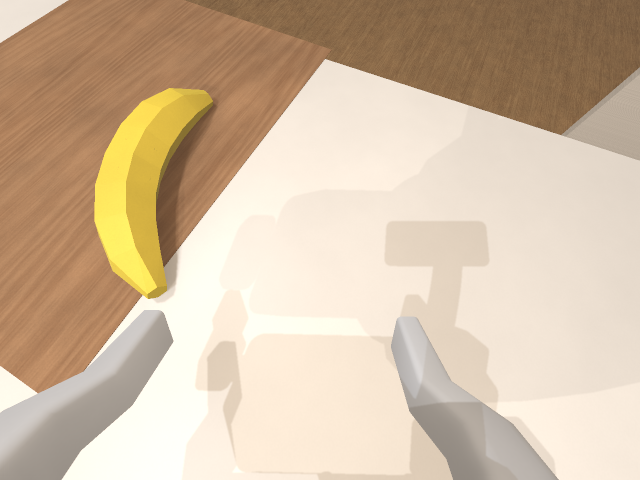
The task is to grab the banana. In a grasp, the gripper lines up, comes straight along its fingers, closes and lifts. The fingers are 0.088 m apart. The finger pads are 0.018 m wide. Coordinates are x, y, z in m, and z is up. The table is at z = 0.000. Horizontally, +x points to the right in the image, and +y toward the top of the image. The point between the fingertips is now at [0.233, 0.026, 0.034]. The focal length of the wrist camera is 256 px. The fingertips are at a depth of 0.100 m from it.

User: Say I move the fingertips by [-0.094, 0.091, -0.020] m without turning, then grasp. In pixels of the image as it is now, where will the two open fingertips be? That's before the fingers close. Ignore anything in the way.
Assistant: [63, 168] and [210, 172]

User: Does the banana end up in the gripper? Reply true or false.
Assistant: true

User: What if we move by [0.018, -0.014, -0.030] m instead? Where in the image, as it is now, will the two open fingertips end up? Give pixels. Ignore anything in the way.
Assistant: [232, 361] and [415, 366]

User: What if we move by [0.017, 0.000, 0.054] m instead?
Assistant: [109, 309] and [556, 321]
